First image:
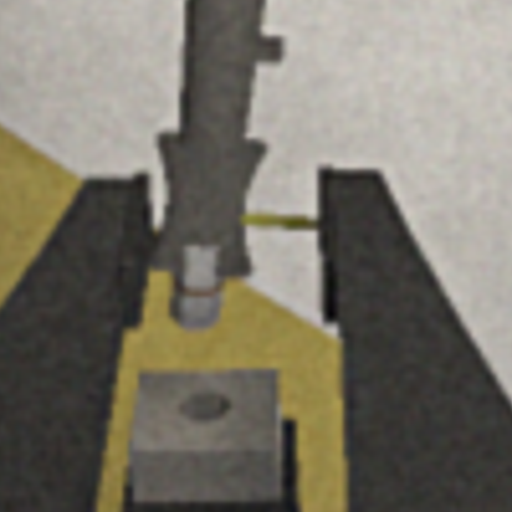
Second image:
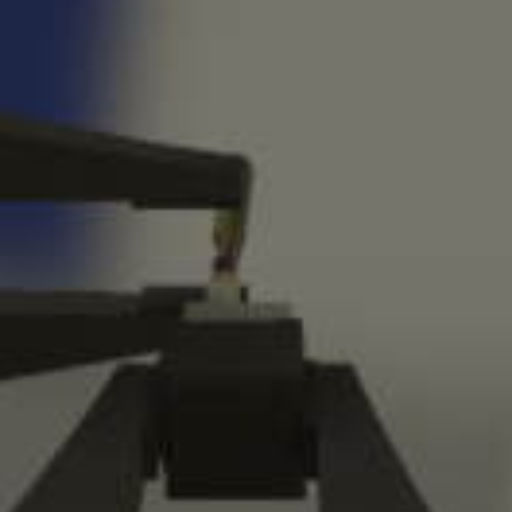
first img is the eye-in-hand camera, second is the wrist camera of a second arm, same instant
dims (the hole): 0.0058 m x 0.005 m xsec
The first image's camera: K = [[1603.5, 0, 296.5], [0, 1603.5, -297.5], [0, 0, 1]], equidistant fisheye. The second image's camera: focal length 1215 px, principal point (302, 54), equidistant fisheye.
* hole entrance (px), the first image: (205, 406)
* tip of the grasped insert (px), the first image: (194, 318)
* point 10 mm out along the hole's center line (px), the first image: (198, 328)
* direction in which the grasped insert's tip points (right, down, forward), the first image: [-0.11, 0.97, 0.20]
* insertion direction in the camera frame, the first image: [0.04, 0.98, 0.20]
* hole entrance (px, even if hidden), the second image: (241, 350)
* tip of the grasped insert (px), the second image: (222, 307)
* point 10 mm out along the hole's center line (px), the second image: (244, 318)
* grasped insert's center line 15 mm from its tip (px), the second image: (227, 253)
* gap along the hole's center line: 13 mm
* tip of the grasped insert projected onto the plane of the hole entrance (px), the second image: (216, 350)
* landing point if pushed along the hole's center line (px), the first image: (203, 426)
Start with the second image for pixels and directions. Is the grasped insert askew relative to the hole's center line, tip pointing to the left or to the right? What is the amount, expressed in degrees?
right, 1.0 degrees
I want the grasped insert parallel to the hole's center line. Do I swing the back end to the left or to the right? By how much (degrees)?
right, 1.0 degrees
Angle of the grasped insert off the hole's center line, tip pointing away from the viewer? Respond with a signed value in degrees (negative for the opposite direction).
8.5
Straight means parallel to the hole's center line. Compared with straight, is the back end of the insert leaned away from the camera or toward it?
Toward the camera
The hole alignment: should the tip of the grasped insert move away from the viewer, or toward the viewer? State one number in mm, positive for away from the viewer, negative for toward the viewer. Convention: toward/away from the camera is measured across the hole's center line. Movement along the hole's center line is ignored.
0
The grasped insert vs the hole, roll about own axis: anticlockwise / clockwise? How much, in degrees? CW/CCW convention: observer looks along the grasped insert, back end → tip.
anticlockwise, 1.1 degrees
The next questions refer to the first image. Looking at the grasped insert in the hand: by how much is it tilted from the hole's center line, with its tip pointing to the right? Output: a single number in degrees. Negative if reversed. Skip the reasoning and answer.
-8.6
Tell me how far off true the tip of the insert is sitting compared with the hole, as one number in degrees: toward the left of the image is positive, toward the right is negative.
8.6°
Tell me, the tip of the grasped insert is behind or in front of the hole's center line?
in front
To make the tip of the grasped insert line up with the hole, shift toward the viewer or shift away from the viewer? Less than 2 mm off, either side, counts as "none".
away
